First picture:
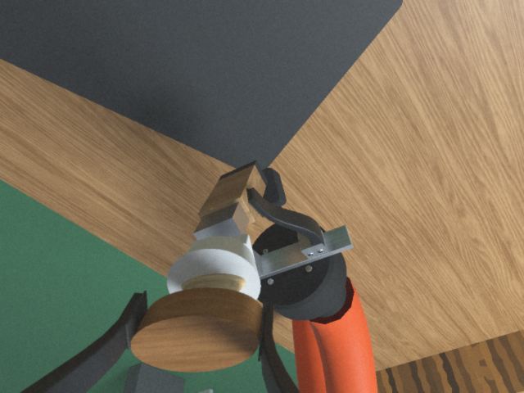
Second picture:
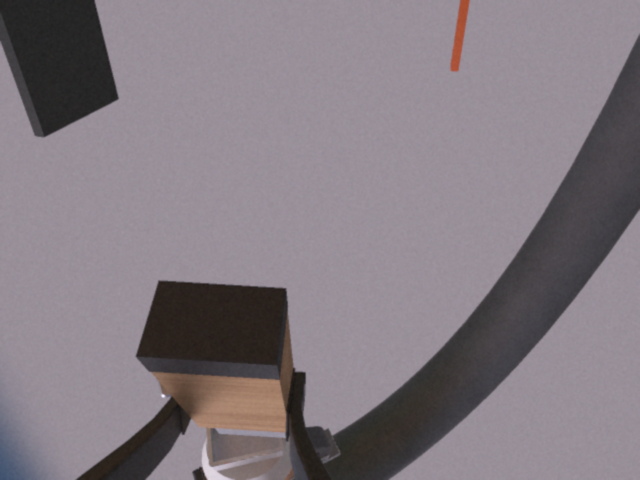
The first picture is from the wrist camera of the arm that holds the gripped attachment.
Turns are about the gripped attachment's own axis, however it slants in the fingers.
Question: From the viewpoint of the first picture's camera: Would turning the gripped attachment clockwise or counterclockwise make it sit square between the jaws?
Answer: clockwise
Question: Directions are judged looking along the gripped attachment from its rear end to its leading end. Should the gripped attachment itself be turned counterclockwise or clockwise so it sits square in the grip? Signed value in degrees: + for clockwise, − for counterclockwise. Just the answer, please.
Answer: 14
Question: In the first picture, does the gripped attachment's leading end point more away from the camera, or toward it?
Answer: away
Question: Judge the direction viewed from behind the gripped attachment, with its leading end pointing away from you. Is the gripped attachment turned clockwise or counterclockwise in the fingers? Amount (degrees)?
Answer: 14 degrees counterclockwise
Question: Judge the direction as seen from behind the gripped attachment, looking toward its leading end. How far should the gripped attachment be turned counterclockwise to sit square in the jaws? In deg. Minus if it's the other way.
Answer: -14
